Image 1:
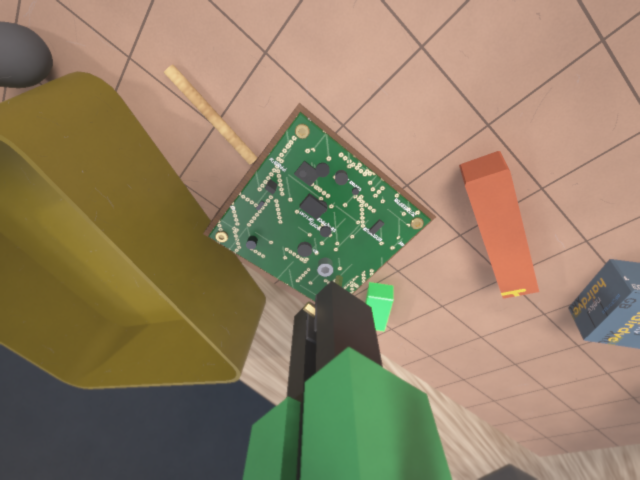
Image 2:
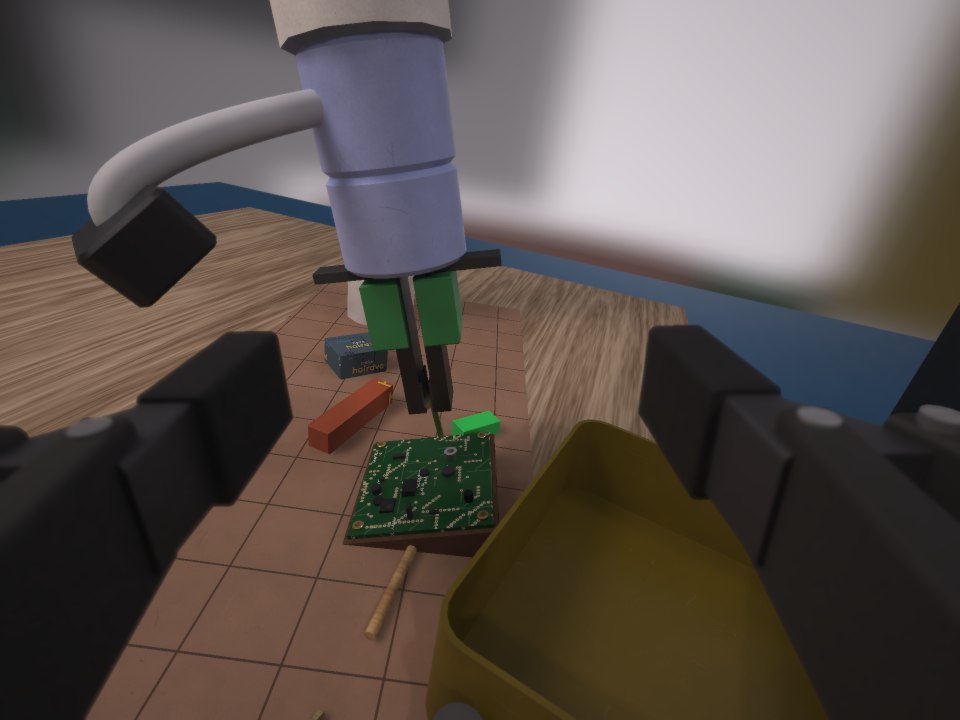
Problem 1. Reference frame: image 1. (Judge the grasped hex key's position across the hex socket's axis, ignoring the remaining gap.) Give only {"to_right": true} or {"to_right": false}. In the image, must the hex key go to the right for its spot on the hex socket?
{"to_right": false}
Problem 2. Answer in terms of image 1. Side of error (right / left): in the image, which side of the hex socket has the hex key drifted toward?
Right
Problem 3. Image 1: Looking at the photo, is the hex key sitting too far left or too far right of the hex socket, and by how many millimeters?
Too far right, 7.0 mm
